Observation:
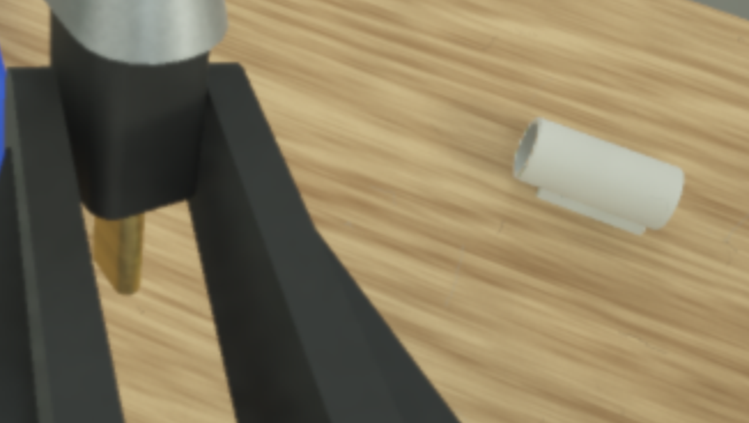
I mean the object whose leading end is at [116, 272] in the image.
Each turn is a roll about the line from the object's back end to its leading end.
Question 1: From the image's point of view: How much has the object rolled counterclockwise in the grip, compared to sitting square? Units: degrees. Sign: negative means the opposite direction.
+18
